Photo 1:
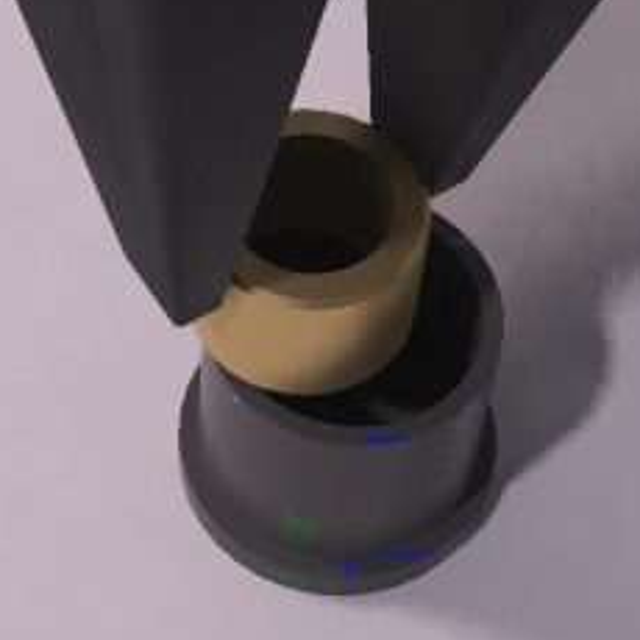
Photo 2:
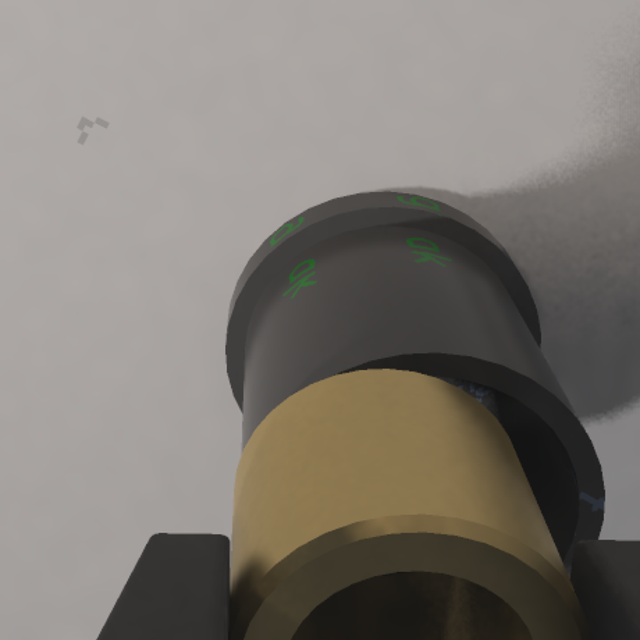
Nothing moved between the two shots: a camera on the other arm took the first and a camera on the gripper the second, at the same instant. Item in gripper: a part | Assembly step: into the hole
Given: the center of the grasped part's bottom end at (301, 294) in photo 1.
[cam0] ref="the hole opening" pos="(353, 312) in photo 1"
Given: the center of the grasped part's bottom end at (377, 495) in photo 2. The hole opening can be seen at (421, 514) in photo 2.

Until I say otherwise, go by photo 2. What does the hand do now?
Shift the part 0.3 cm right and 0.4 cm away from the camera. Then slide it straight in.
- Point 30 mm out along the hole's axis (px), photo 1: (378, 124)
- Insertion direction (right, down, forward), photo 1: [-0.04, 0.57, 0.82]
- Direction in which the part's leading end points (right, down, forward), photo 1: [-0.05, 0.57, 0.82]
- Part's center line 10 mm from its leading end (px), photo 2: (396, 603)
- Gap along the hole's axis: 0.2 cm
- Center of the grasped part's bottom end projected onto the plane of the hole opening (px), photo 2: (374, 477)
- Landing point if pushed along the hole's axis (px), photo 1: (300, 305)
